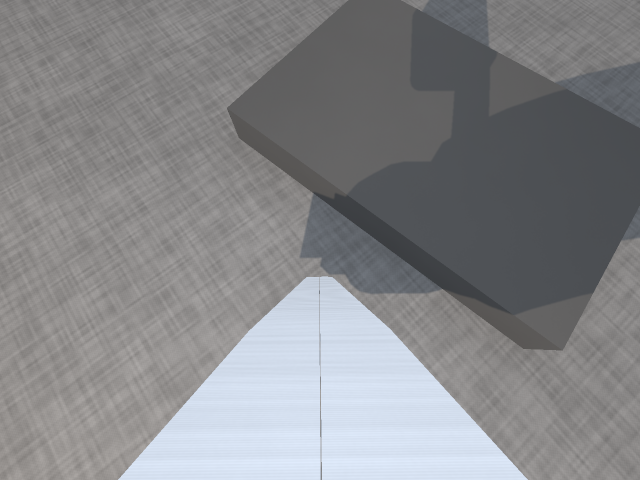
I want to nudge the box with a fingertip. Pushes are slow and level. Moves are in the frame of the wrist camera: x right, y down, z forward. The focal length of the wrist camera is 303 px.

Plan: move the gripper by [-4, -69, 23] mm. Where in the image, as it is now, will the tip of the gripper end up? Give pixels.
[312, 140]

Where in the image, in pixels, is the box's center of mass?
[435, 141]

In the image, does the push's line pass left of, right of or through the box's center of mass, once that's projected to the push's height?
Left of it

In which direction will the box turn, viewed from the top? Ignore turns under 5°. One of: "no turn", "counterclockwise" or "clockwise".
clockwise
